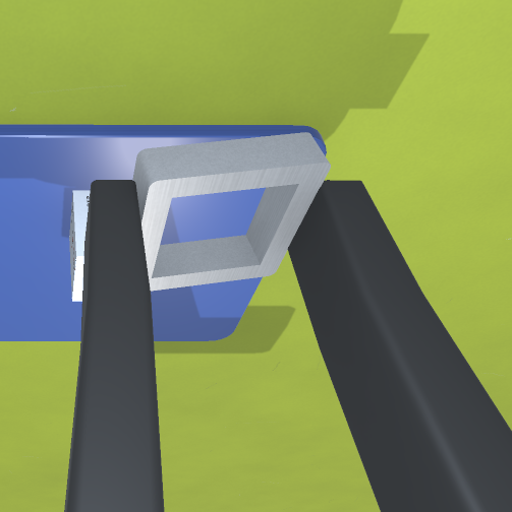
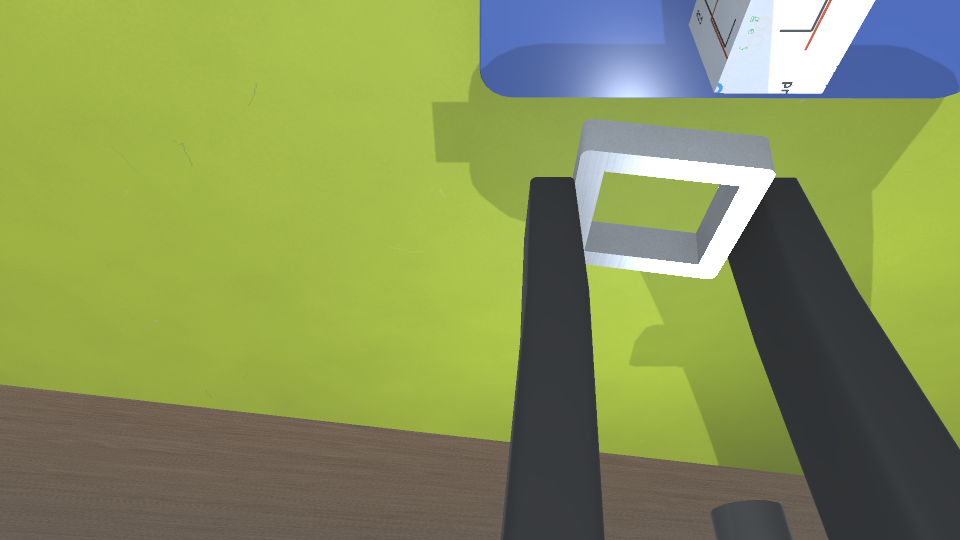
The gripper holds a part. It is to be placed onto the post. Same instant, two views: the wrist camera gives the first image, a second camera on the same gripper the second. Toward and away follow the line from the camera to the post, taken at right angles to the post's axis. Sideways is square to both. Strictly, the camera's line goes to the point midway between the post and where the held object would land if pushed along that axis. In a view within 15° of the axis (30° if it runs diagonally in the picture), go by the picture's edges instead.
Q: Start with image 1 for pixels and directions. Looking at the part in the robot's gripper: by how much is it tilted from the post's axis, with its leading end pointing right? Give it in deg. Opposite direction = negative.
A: -9
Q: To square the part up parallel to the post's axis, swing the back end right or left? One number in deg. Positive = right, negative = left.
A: -9
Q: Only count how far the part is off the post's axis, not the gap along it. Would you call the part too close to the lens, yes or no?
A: Yes
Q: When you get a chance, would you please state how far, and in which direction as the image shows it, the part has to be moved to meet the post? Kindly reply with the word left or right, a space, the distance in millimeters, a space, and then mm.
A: left 23.0 mm
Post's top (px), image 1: (112, 279)
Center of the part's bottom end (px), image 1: (206, 203)
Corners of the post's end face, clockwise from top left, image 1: (76, 256), (157, 256), (145, 301), (72, 301)
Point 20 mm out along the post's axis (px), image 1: (119, 349)
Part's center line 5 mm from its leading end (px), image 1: (214, 220)
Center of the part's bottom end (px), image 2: (654, 189)
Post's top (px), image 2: (791, 44)
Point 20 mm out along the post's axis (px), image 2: (834, 125)
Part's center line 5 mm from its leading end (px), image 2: (654, 207)
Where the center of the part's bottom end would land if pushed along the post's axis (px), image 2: (651, 179)
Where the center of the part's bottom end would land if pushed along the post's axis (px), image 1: (203, 192)
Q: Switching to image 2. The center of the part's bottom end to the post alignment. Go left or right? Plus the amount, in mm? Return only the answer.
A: 29.8 mm right
